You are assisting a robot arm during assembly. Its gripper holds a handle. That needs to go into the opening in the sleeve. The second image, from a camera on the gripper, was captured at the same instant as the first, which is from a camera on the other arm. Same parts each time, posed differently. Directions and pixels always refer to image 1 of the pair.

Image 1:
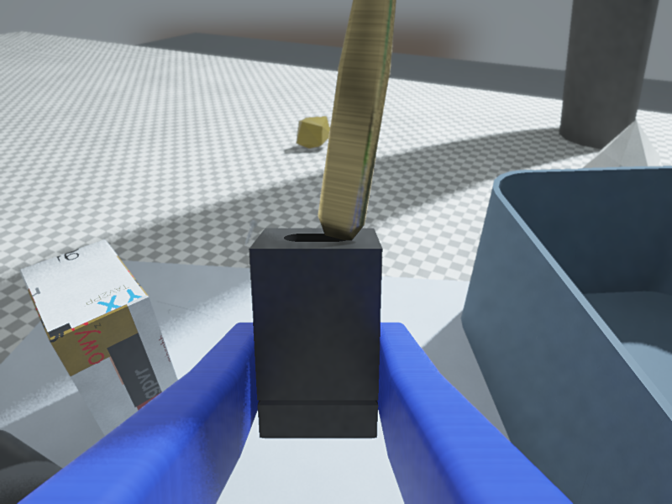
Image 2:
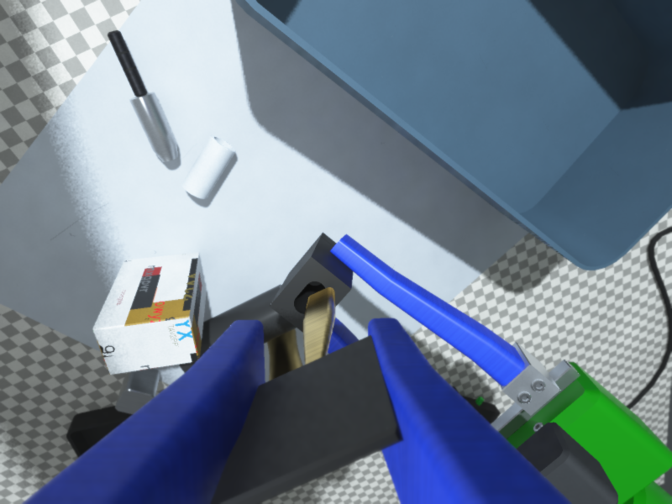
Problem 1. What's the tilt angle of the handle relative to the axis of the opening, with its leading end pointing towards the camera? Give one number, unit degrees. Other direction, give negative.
1
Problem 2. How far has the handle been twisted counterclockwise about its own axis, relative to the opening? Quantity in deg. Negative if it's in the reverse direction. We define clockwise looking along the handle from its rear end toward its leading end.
-25
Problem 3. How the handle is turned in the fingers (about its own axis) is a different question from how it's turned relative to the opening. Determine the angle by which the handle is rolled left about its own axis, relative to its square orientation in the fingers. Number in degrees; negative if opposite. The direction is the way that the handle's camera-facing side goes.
-25
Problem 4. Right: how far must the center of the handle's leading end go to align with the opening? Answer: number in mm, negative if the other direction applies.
-4.7
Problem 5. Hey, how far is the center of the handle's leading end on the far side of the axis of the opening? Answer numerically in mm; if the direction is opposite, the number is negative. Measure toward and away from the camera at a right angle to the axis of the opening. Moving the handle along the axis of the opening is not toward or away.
-2.5
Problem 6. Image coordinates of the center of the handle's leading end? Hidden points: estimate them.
(338, 237)
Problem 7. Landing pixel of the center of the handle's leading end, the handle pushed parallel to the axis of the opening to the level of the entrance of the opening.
(338, 239)

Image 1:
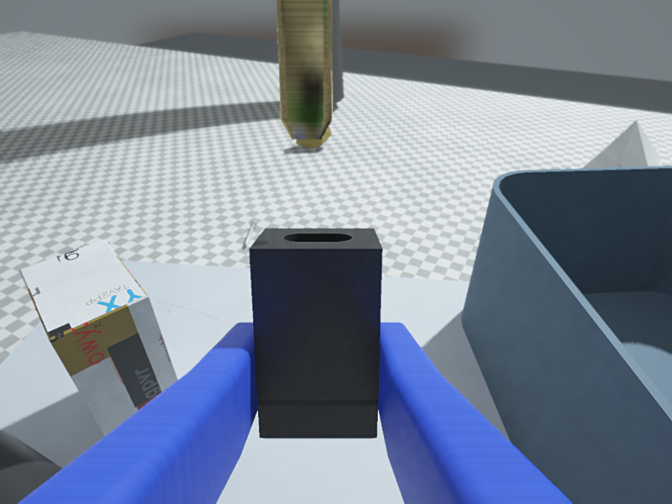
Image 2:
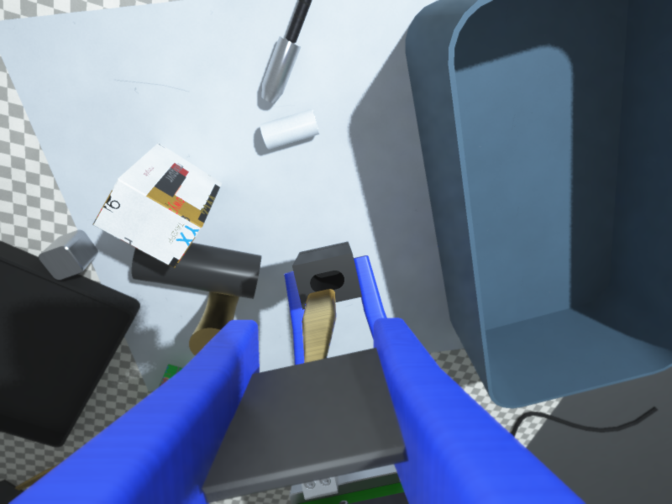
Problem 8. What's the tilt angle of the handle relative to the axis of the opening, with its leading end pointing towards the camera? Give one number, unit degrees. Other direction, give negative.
0
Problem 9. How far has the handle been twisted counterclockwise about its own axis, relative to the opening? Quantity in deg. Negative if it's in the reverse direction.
0
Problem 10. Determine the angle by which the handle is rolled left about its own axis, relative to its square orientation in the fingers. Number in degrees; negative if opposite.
-12
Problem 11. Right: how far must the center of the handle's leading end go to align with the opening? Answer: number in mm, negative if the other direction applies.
2.2
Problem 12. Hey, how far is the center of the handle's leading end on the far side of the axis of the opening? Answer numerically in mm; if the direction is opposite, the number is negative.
0.2
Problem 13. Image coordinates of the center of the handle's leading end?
(306, 139)
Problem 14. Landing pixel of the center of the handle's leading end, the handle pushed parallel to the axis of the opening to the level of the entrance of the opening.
(308, 237)

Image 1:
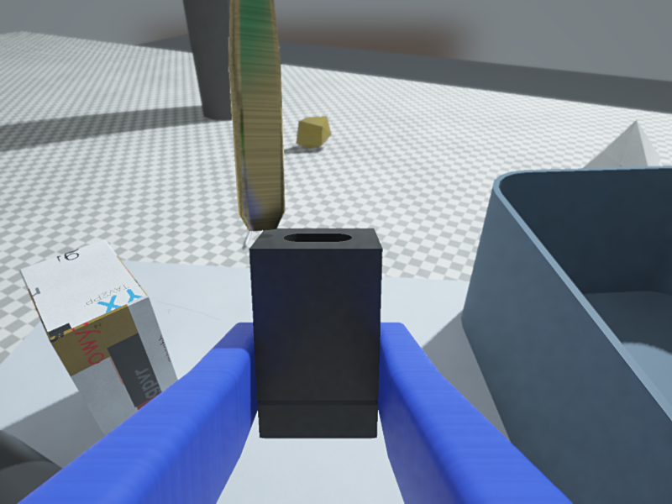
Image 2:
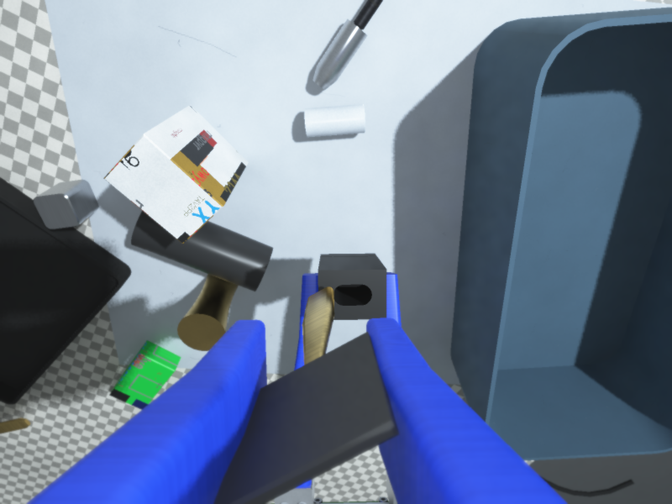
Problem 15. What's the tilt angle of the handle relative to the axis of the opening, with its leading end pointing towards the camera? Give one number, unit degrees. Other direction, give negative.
0
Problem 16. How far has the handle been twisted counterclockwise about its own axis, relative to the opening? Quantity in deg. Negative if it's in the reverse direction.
28
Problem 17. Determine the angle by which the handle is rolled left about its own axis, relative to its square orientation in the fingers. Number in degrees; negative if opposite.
-28
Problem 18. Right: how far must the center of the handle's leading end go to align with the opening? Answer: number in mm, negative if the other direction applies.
12.7
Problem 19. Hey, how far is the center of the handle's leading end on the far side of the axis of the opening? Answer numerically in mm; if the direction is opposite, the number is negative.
2.5
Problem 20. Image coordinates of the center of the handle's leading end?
(262, 229)
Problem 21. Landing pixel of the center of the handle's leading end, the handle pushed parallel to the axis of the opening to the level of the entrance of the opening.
(263, 236)

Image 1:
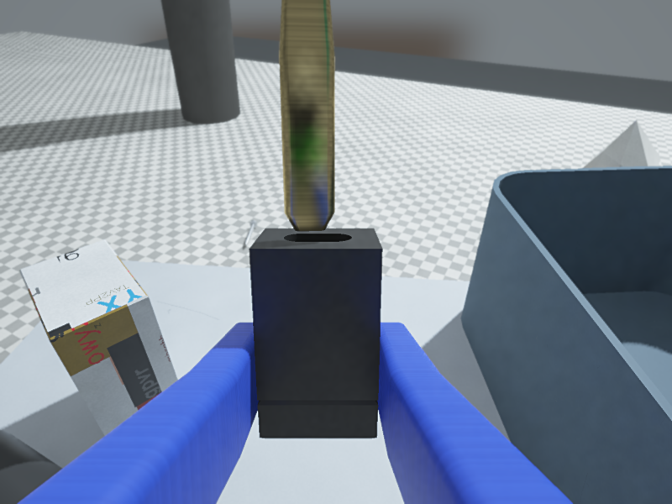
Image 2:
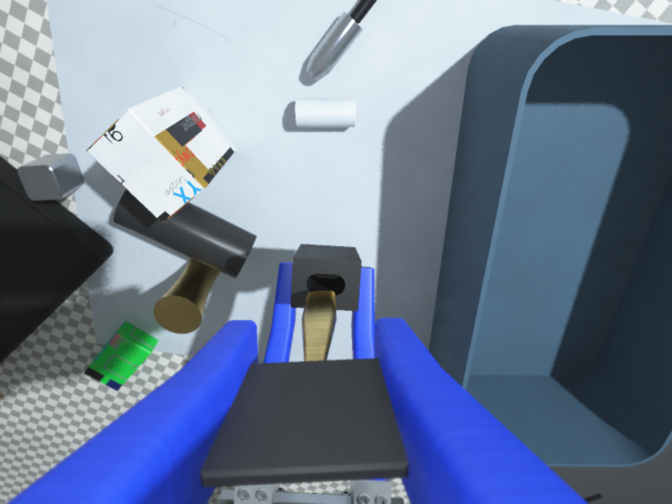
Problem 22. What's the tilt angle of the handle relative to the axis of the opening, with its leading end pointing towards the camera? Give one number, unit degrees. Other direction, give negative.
0
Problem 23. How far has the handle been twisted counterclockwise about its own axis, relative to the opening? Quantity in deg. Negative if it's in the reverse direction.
6
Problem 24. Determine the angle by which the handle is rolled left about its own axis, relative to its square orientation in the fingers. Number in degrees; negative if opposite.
-2
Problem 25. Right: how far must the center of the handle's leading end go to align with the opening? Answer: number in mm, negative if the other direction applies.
1.8
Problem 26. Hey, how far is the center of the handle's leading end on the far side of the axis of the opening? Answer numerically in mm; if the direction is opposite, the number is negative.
-3.3
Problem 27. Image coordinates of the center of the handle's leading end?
(310, 229)
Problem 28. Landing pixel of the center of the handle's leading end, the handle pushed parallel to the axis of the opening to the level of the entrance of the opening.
(310, 240)

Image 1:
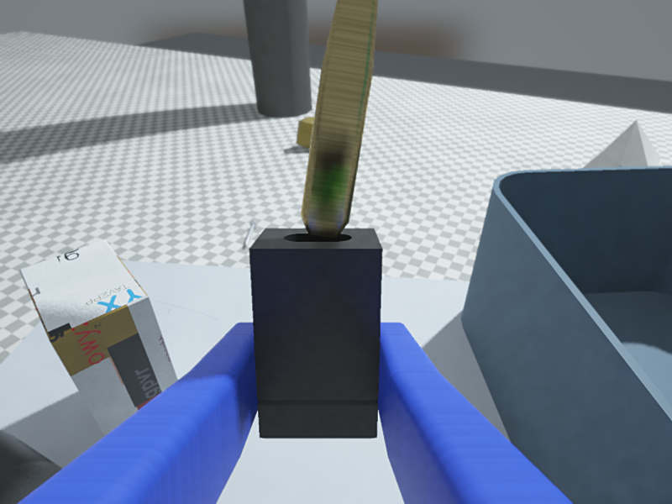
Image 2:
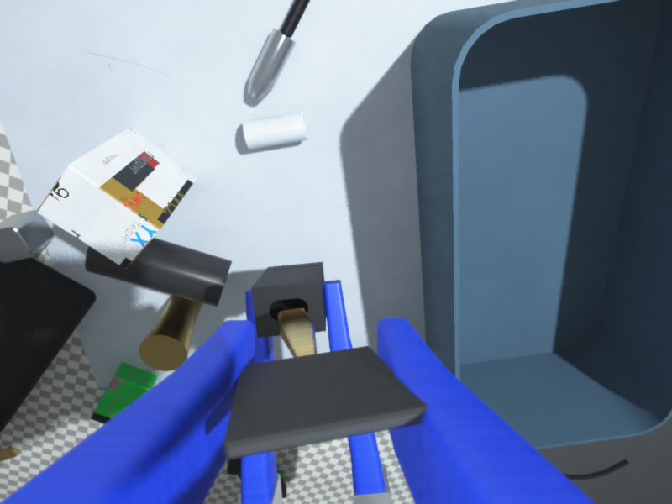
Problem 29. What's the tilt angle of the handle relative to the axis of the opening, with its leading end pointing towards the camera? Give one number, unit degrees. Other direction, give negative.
7
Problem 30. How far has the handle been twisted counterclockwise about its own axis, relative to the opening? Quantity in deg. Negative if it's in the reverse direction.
0
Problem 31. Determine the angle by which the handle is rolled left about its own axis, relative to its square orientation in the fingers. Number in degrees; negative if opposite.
-6
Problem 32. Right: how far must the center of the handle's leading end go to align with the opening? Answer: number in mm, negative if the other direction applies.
-1.0
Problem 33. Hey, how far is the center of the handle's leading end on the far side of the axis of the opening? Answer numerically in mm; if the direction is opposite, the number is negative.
-1.3
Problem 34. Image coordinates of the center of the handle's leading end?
(322, 235)
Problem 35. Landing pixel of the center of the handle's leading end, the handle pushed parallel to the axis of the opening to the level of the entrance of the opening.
(322, 238)

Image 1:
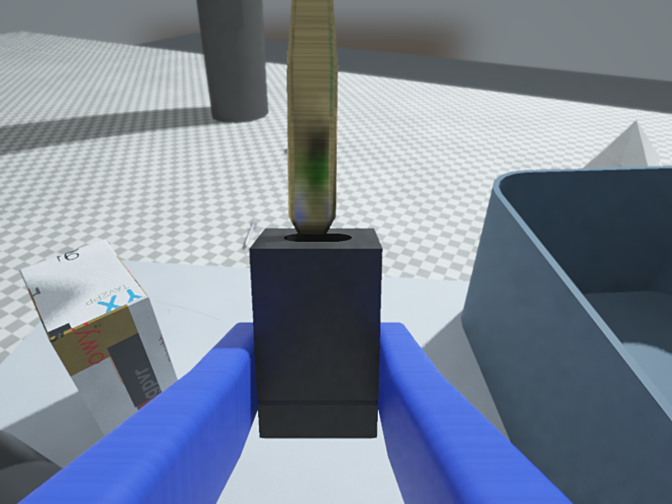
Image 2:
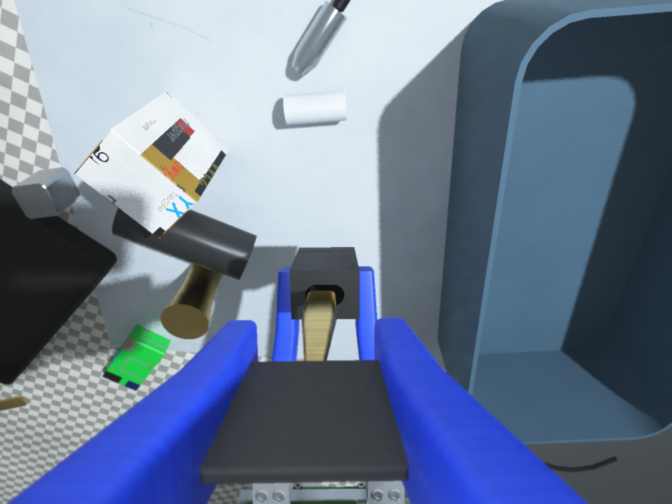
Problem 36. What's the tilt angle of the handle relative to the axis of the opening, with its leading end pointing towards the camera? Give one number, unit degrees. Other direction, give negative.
4
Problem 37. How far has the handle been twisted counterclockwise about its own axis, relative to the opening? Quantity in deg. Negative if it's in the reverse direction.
0
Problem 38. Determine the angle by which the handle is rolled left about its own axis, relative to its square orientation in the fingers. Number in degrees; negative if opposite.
0
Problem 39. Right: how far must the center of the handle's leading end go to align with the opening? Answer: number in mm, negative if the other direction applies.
1.3
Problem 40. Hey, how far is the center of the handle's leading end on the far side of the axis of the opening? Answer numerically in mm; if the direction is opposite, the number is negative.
0.9
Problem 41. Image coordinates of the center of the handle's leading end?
(312, 233)
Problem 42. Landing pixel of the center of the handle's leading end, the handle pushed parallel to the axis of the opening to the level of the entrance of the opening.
(312, 236)
